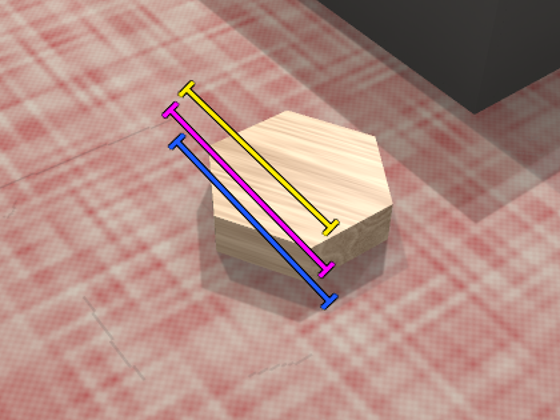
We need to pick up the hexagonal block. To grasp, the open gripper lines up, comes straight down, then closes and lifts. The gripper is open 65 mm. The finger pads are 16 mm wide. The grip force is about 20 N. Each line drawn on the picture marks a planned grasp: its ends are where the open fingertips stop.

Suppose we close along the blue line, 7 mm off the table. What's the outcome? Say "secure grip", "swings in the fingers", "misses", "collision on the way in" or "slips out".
secure grip
